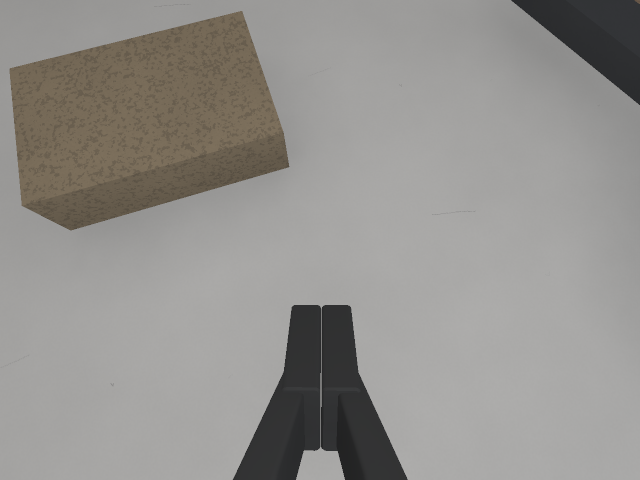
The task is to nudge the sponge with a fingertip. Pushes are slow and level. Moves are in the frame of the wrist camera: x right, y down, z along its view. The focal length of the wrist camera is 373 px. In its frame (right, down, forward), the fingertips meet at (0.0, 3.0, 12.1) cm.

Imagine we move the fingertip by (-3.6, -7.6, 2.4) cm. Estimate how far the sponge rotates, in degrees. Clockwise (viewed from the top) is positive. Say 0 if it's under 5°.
-14

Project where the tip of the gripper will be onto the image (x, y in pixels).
(227, 121)

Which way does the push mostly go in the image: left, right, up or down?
up

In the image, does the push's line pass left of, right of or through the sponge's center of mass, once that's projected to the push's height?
Right of it
